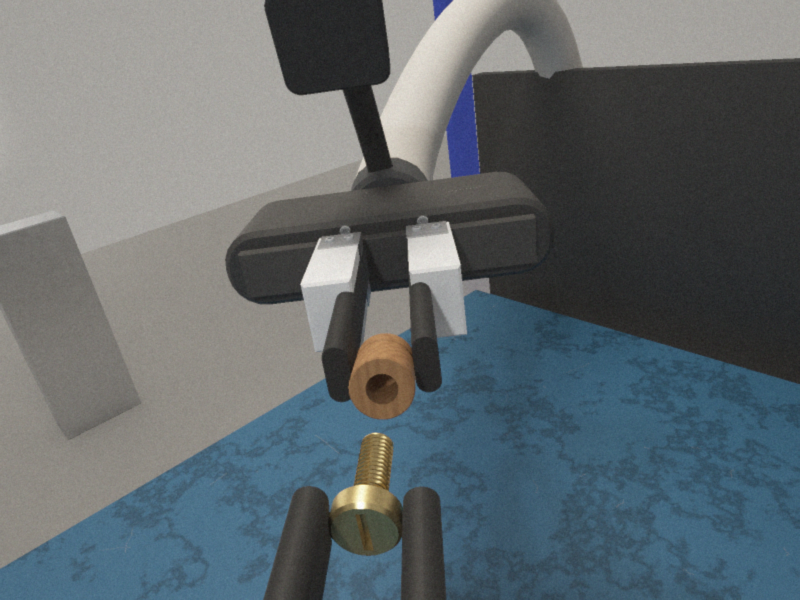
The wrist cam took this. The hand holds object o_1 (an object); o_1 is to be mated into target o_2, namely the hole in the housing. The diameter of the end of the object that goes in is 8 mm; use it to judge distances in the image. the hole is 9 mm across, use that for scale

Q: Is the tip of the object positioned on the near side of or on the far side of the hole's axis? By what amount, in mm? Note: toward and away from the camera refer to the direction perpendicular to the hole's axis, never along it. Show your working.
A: Tip at [377, 444], hole at [381, 389]
Gap along the axis ≈ 22.8 mm
Pushed straight in, it lands at [382, 406]
Its miss has a component of 16.6 px to the far side
Scale that way ≈ 3.4 px/mm
Offset = 16.6 / 3.4 = 4.9 mm
Final answer: 4.9 mm to the far side
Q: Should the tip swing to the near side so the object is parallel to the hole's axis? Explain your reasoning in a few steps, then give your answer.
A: Tip at [377, 444]
20 mm back along its center line: [367, 510]
If it were straight, that would be at [371, 490]
The difference has a component of 22.7 px to the far side
At about 4.33 px/mm, that's 22.7 / 4.33 = 5.2 mm
Its tail end leans asin(5.2 / 20) = 15° that way, so its tip points to the near side
Final answer: no
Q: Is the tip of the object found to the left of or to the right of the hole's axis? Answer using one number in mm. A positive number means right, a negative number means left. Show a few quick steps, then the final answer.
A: Tip at [377, 444], hole at [381, 389]
Gap along the axis ≈ 22.8 mm
Pushed straight in, it lands at [382, 406]
Its miss has a component of 2.8 px right
Scale that way ≈ 3.64 px/mm
Offset = 2.8 / 3.64 = 0.8 mm
Final answer: 0.8
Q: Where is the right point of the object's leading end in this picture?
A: [393, 446]
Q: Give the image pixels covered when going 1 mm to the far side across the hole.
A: 3.4
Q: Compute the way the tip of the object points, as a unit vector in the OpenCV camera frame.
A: [0.07, -0.47, 0.88]
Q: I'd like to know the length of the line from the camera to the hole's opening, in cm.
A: 16.3 cm
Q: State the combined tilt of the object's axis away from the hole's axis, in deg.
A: 15
